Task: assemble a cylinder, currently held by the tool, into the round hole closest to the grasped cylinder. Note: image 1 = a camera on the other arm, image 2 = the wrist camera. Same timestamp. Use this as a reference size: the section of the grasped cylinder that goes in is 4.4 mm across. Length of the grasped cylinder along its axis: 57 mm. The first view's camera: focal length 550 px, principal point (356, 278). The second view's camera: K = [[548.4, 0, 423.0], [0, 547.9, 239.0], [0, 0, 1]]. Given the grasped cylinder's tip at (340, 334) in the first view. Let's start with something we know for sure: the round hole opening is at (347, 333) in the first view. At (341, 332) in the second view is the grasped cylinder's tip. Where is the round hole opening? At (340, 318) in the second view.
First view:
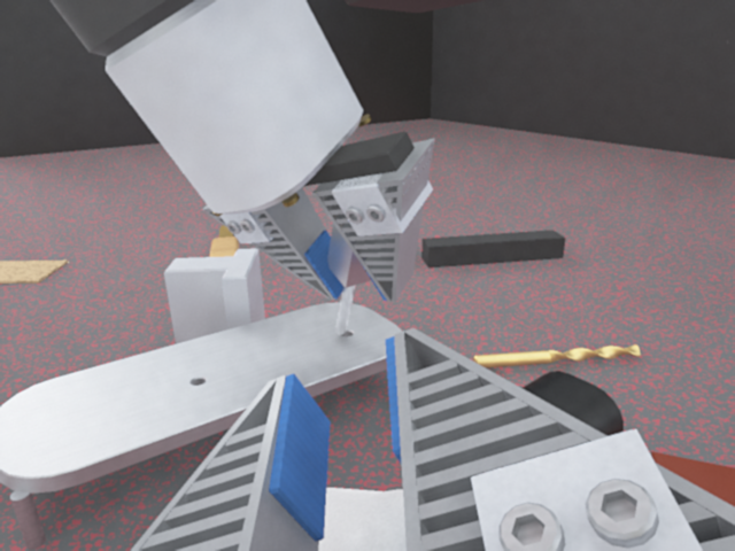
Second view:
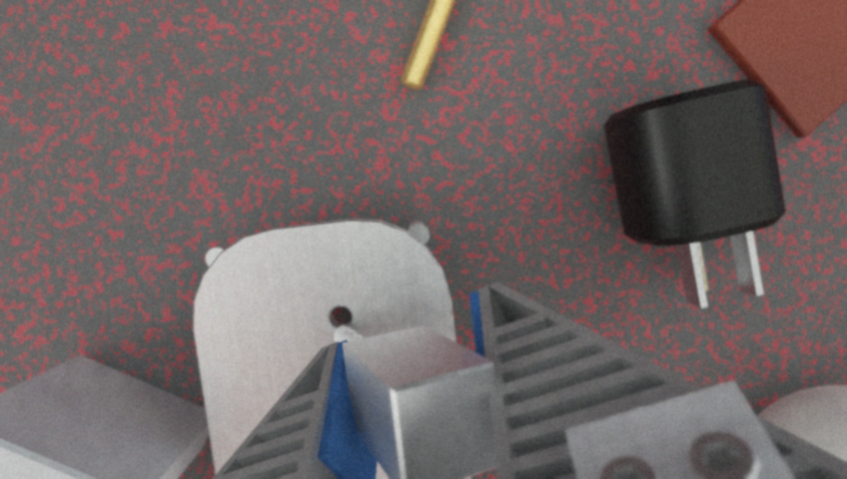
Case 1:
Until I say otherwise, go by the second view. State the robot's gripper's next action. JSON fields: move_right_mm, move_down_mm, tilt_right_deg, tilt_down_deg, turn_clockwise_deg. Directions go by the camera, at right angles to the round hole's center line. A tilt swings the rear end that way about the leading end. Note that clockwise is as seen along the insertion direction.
{"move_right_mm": -0.1, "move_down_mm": -3.2, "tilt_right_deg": -20, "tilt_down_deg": 1, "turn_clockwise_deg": 0}
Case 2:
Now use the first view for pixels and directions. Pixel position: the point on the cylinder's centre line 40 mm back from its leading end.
(354, 257)
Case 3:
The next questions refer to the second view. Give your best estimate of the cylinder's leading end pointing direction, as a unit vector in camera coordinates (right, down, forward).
[-0.37, -0.05, 0.93]
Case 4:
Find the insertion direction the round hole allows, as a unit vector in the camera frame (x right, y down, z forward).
[-0.03, -0.08, 1.00]
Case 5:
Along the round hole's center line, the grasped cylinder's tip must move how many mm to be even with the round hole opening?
0.4 mm
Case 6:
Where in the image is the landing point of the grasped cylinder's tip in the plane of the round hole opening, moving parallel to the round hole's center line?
(341, 332)
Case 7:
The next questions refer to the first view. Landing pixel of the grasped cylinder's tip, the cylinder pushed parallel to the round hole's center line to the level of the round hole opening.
(340, 335)
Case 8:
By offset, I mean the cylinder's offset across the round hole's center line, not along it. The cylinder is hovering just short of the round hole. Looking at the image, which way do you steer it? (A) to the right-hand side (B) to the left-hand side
A
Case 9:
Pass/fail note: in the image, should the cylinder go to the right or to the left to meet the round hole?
To the right
